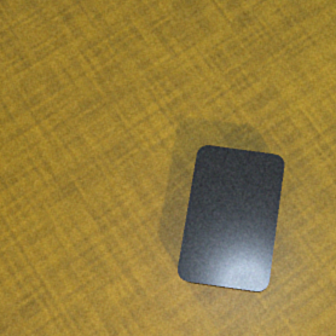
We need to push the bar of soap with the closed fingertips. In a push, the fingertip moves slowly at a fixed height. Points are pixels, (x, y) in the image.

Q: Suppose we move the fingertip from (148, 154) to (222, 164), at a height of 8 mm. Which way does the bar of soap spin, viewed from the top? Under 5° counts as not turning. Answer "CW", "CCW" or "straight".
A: CW
